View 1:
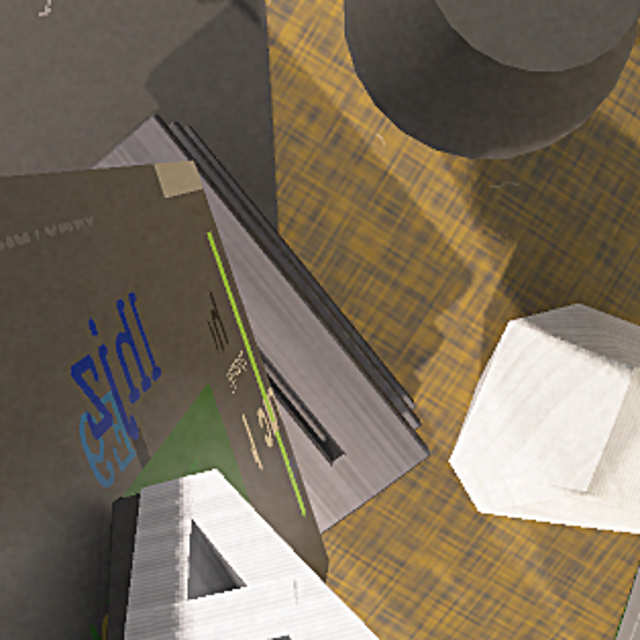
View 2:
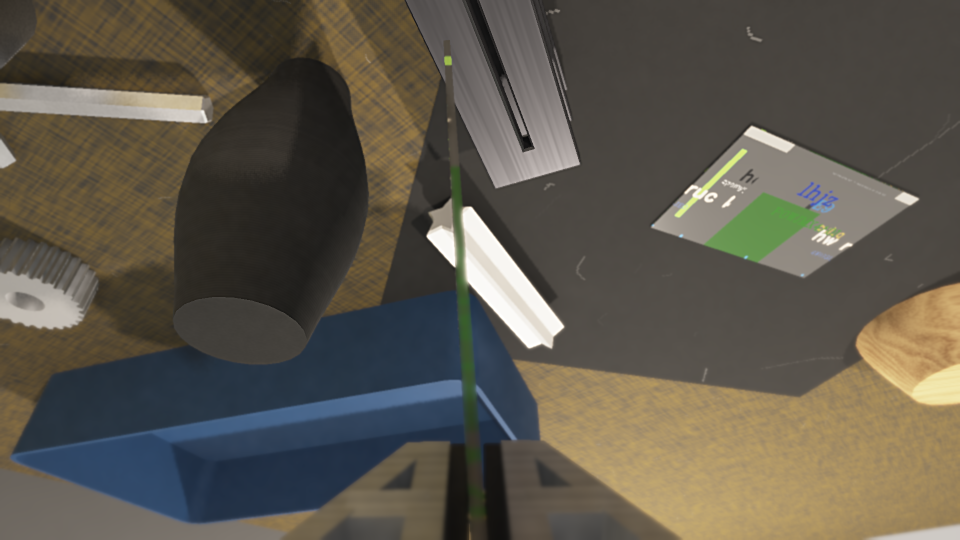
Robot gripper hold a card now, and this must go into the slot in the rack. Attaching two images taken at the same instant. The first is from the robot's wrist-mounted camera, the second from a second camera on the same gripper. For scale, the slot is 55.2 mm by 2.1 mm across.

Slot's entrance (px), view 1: (237, 335)
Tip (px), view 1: (262, 369)
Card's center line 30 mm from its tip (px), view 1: (218, 449)
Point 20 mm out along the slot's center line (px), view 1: (221, 358)
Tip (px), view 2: (453, 185)
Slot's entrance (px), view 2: (492, 57)
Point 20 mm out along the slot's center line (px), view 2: (495, 112)
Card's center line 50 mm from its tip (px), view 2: (470, 465)
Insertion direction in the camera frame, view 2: [-0.02, -0.78, 0.62]
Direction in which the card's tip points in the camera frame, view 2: [-0.07, -0.77, 0.64]
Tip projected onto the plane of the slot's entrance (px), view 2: (455, 58)
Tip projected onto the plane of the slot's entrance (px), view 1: (282, 319)
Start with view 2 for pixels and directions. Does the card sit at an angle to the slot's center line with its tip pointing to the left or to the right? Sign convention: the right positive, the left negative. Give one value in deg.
-3
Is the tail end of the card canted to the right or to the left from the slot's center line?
Right
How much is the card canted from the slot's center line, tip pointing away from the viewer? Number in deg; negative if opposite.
+1
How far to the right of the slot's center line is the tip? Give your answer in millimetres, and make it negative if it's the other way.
-8.2
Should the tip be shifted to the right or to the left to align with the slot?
Right
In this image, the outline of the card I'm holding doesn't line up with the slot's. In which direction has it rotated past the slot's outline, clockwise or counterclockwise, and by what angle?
Clockwise, 20°.
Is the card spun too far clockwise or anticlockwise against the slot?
clockwise
